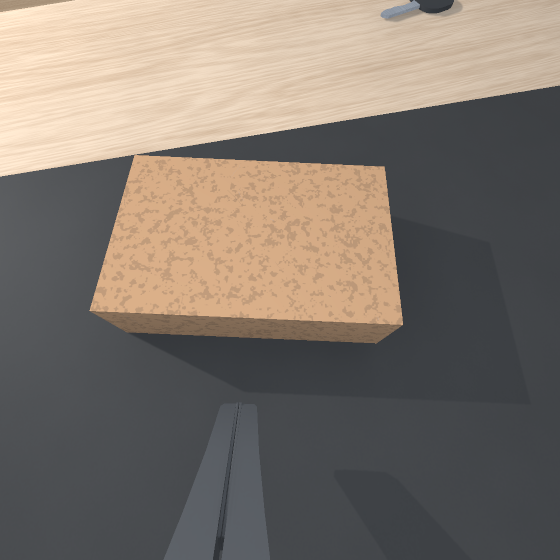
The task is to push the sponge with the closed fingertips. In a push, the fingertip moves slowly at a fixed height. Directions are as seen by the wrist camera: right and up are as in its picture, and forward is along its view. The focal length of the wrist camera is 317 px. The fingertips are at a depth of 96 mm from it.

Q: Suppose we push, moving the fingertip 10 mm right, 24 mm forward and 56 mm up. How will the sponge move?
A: It slides, and turns counterclockwise by about 10° (seen from above).

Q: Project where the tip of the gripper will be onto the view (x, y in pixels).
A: (273, 236)

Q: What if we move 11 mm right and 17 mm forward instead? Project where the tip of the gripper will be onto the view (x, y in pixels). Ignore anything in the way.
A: (277, 390)

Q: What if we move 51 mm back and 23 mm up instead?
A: (191, 393)

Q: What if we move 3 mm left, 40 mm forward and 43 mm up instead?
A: (245, 271)

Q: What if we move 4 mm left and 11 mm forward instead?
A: (231, 396)
